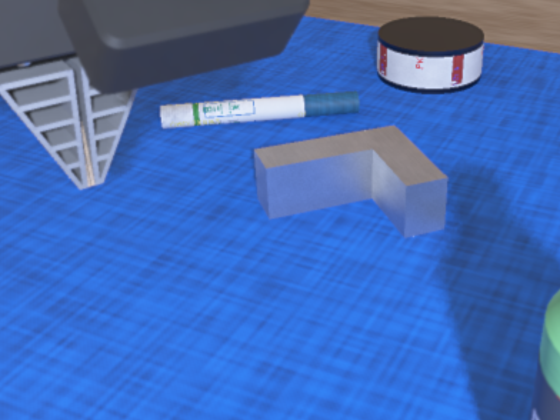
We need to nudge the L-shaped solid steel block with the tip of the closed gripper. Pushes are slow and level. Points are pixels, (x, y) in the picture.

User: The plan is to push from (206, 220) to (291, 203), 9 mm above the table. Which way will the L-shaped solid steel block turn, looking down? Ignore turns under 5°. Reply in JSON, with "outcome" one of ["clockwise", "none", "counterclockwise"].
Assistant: {"outcome": "none"}
